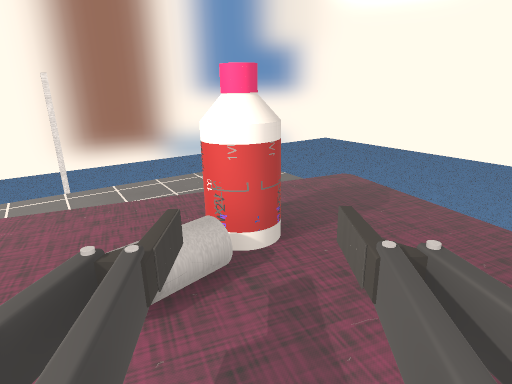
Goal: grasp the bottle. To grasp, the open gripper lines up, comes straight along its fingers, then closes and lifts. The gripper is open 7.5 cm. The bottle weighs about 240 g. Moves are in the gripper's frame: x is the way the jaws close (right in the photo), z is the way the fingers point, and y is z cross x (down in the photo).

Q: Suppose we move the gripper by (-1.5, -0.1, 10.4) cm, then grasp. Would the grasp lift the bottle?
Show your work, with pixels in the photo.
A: Open fingertips: (191, 171) and (287, 170)
Their height above the table: 5.7 cm
Way in: clear.
The fingers overlap it by 2.3 cm from their tips.
Width at the pads: 5.9 cm
Once gripped, the pads press on it about 20° from head-on.
Weight: about 240 g
Center of mass: (241, 170)
The pads can hold that.
Answer: Yes

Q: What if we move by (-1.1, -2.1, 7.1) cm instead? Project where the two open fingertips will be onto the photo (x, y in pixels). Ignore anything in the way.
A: (185, 155) and (297, 153)

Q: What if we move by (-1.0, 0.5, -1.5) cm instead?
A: (153, 251) and (322, 248)

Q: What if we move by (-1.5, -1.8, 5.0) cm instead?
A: (172, 166) and (295, 163)

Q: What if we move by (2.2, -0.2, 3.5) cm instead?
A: (232, 198) and (361, 196)

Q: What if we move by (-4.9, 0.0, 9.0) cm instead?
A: (141, 179) and (242, 177)

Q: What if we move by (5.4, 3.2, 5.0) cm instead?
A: (285, 240) and (400, 238)

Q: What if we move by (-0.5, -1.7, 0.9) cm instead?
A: (172, 188) and (324, 185)
